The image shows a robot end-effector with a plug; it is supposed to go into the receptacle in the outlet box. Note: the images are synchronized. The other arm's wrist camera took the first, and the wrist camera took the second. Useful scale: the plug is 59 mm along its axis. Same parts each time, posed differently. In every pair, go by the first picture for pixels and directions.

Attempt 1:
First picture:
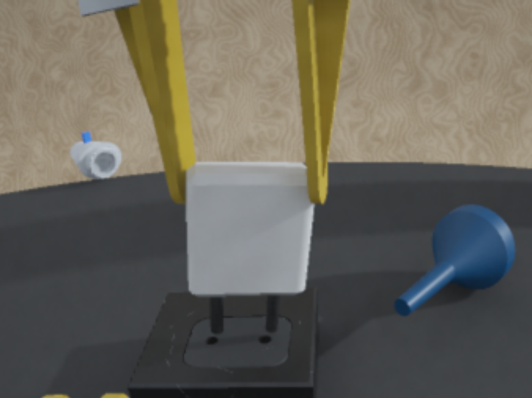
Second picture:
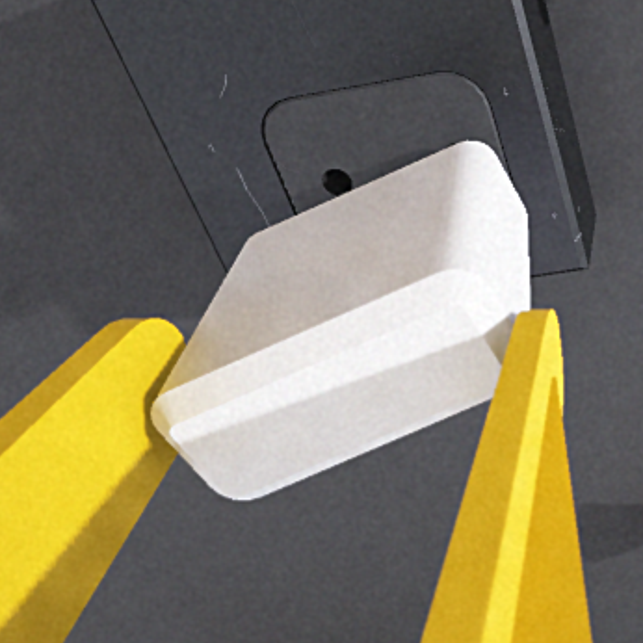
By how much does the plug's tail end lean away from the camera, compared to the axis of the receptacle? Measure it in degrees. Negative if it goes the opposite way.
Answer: -1
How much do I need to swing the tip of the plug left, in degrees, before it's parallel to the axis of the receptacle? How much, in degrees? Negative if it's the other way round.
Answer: -8
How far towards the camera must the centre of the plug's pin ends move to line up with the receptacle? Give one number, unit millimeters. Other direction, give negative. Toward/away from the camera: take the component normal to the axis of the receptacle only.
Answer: -0.4
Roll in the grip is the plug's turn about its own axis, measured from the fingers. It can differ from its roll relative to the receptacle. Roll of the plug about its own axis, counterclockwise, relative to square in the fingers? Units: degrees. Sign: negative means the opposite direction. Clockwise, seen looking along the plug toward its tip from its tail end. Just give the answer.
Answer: 21

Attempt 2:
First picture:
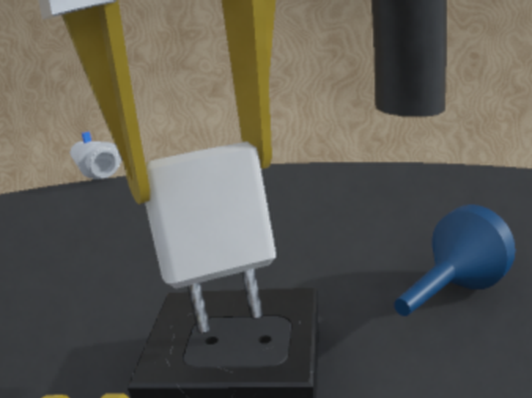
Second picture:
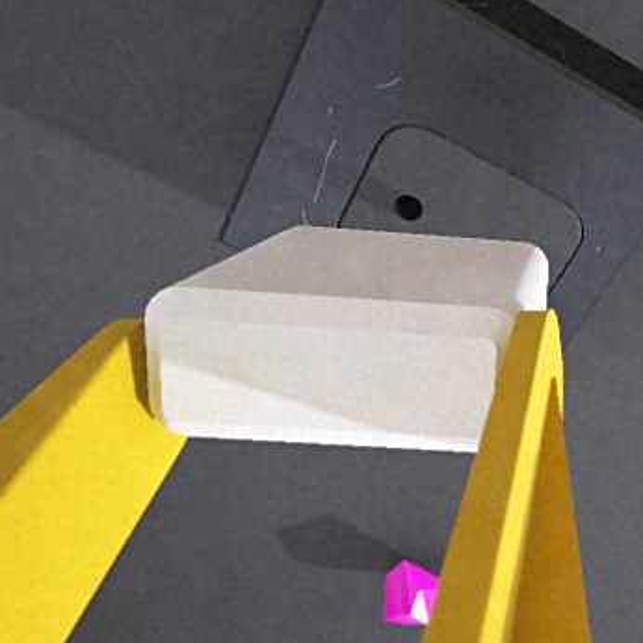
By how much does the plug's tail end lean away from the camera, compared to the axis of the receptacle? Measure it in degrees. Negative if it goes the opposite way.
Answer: 18
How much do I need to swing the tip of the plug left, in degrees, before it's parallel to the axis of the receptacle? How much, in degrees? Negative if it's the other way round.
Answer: 3
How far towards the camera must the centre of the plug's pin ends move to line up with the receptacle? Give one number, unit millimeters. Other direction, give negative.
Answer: -1.0
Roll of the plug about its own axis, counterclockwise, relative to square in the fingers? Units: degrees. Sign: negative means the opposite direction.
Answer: -6

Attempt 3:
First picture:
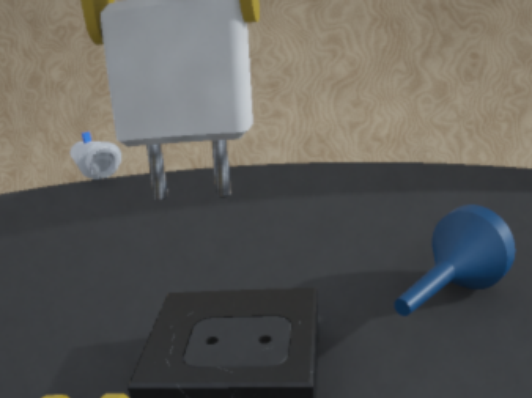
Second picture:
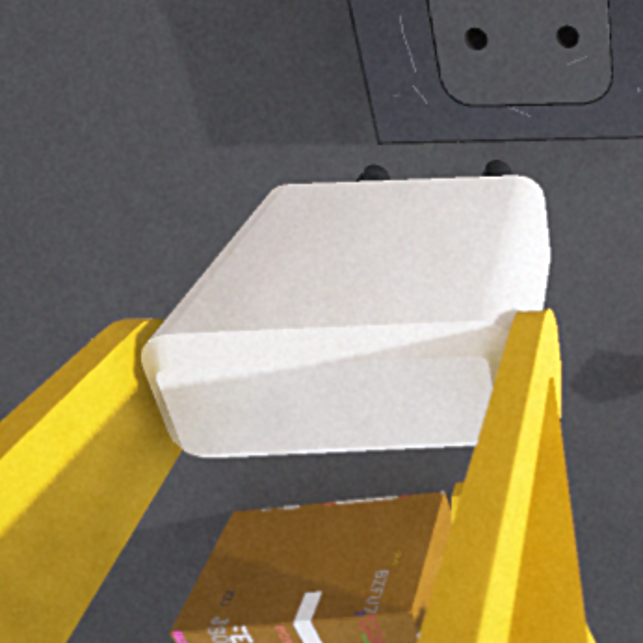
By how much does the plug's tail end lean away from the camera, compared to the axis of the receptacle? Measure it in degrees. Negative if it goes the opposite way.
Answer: 2
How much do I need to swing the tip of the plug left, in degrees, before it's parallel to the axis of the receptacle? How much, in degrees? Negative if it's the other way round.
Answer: -3
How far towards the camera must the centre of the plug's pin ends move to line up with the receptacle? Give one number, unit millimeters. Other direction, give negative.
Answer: -2.0
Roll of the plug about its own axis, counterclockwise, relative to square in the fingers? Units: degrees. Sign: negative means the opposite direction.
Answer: 0

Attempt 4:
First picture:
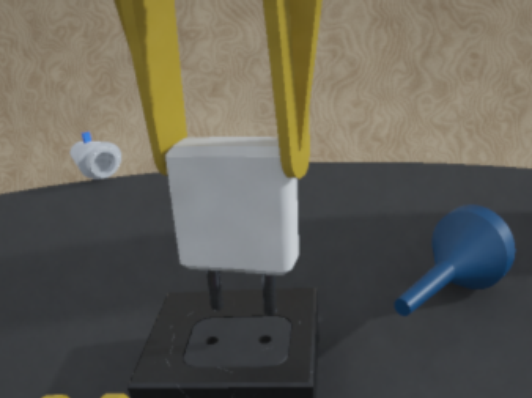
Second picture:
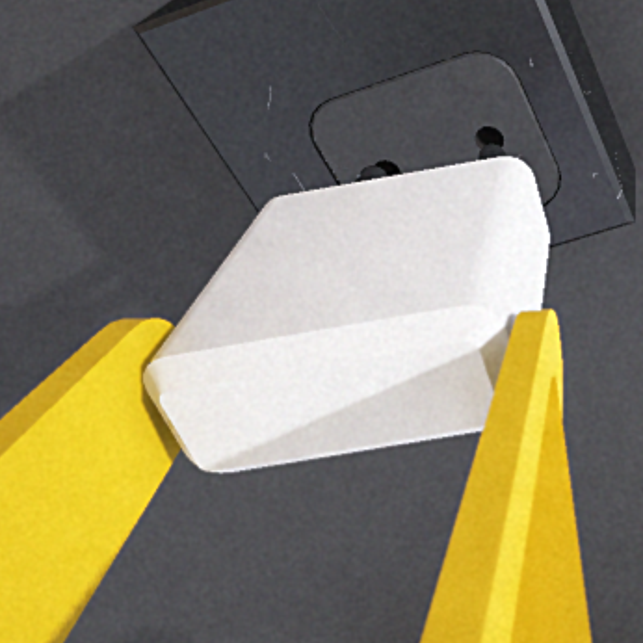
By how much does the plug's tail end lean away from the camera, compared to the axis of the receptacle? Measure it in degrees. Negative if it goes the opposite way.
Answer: 1
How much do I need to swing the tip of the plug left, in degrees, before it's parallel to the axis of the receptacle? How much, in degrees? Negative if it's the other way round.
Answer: -3
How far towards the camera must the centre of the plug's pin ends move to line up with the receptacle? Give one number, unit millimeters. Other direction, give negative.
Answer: 2.0
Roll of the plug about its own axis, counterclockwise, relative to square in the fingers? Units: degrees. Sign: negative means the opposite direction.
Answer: 8
